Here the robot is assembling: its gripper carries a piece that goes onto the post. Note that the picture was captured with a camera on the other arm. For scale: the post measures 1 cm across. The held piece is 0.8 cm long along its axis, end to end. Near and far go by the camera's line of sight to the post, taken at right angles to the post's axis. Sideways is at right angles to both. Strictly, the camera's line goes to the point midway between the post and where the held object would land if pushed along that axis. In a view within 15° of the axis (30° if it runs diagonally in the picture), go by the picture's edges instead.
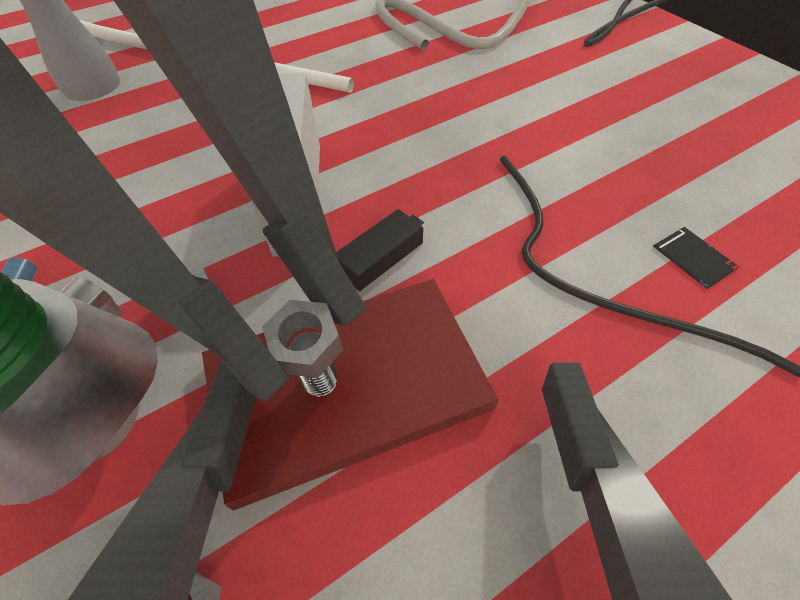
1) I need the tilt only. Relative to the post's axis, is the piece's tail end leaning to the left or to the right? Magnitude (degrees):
left, 3 degrees
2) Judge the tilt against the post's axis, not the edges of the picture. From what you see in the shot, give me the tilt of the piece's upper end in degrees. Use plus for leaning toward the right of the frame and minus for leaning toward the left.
-3°
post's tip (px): x=308, y=347
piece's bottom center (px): x=307, y=346
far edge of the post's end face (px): x=302, y=332
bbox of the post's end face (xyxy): [288, 331, 327, 364]
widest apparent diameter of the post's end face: 39 px
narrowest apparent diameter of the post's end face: 32 px
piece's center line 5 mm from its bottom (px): x=303, y=337
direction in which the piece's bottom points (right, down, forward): [0.03, 0.51, 0.86]
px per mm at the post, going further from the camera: 3.4
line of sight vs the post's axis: 31 degrees
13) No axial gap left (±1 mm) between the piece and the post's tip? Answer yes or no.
yes
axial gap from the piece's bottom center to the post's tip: 0.8 mm
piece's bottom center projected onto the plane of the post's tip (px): x=308, y=347
